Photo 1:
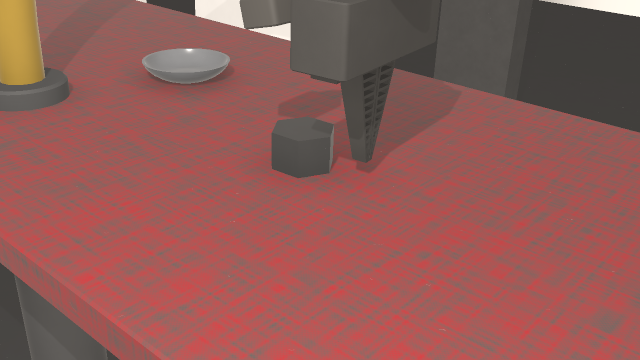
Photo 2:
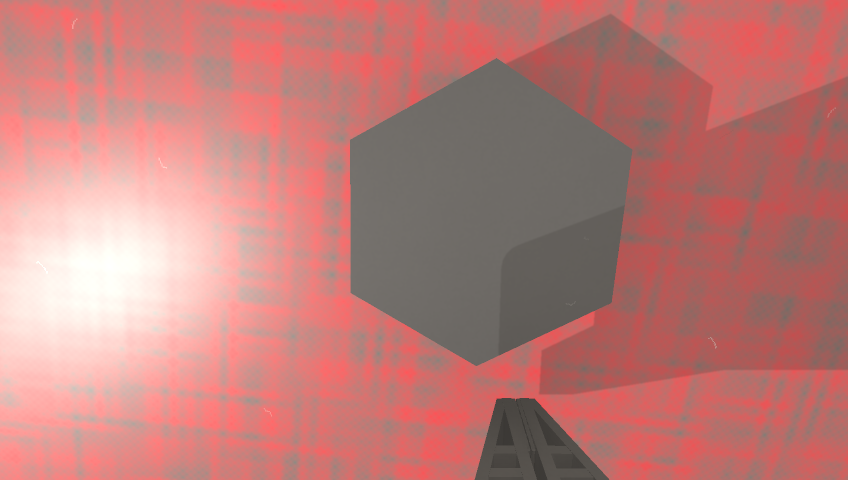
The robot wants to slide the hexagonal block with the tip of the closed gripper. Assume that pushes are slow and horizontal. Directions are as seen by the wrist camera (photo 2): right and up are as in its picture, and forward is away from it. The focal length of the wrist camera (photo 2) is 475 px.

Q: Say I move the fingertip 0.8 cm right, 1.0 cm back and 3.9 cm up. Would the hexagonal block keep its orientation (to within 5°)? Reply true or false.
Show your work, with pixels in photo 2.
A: The push goes from (514, 422) to (558, 262).
In photo 2, it goes mostly up.
The center of mass is at (477, 208).
The push's line passes right of the center of mass.
Pushing up, right of the center of mass, turns it counterclockwise.
Answer: false

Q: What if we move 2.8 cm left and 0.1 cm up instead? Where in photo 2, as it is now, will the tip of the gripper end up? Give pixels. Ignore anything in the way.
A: (400, 418)
